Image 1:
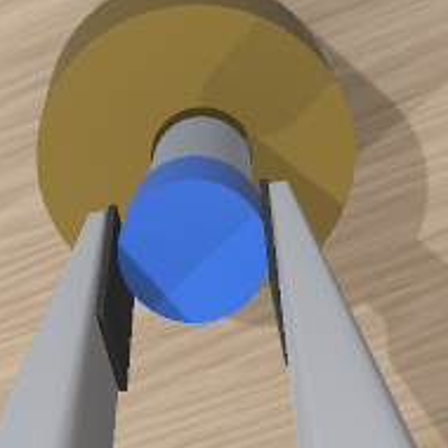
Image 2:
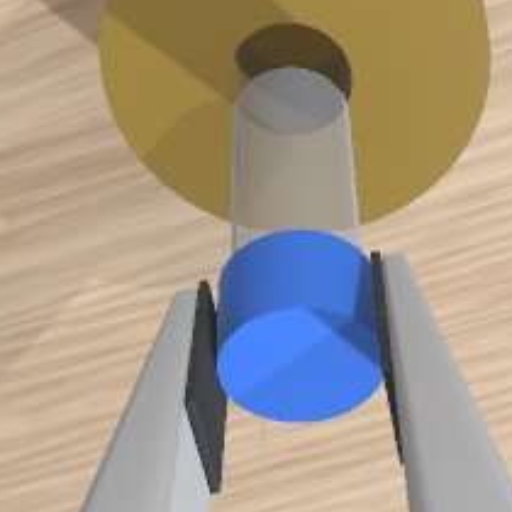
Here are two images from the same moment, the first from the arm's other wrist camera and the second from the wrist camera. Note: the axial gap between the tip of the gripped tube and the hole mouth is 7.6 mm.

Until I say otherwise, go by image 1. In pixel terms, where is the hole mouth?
x=202, y=155

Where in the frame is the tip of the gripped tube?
x=202, y=163

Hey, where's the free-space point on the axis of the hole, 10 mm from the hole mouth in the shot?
x=204, y=175

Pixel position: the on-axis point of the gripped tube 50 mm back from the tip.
x=194, y=245

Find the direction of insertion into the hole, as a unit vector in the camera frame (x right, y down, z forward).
[-0.09, -0.44, 0.89]

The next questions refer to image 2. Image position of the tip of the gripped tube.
x=290, y=112

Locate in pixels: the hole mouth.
x=290, y=80

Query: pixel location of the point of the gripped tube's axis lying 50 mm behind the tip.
x=301, y=349

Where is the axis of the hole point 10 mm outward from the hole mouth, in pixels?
x=287, y=111

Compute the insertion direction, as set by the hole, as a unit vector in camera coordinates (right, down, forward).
[-0.01, -0.63, 0.78]

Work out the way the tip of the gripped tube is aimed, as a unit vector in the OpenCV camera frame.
[-0.07, -0.72, 0.69]

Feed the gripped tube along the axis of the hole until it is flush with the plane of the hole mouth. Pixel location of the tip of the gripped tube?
x=292, y=89

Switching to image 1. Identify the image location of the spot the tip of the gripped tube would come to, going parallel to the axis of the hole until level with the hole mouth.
x=200, y=148

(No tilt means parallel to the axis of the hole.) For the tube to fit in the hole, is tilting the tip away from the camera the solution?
No

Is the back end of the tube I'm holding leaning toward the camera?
Yes.

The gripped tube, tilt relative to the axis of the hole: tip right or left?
right

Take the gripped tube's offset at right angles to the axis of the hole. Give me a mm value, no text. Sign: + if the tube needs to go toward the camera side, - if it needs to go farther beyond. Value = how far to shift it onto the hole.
-1.5

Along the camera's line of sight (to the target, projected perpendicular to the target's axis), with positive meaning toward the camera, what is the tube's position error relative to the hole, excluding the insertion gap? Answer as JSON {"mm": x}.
{"mm": 1.5}

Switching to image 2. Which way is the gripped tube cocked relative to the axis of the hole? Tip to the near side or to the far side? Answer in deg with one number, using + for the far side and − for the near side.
-7

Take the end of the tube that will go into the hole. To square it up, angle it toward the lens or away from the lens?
Away from the lens

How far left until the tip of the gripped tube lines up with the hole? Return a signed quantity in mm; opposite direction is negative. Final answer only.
0.4
